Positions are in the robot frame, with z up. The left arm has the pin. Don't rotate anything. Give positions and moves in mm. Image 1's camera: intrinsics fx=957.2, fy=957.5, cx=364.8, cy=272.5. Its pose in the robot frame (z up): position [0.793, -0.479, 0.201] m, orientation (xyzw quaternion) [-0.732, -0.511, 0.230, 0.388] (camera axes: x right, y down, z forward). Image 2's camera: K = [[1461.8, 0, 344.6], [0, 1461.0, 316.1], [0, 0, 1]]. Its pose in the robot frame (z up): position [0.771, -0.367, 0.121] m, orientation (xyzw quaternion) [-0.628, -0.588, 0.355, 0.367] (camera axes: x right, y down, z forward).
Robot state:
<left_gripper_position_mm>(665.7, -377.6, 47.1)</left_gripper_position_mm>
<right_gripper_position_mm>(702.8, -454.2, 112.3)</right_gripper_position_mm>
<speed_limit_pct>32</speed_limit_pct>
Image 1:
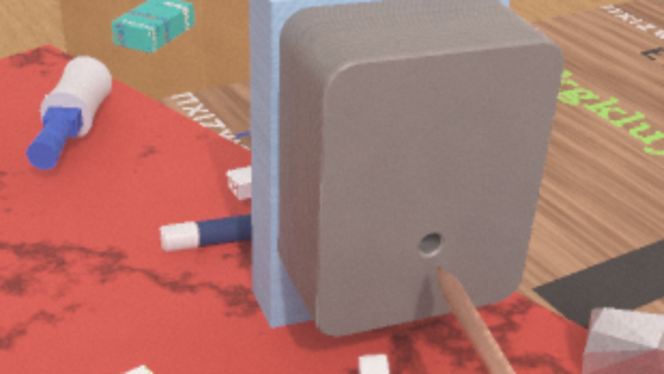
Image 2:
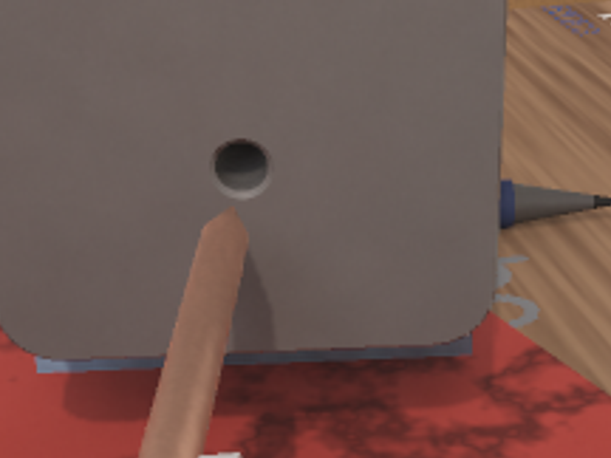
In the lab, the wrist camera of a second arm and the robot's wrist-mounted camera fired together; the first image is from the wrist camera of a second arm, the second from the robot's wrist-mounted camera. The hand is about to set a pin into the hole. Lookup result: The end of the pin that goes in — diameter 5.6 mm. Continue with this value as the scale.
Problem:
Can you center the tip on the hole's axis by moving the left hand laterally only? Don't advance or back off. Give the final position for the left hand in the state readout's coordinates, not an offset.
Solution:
(665.7, -376.4, 49.1)
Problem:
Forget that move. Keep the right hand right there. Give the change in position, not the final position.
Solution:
(0.0, 0.0, 0.0)
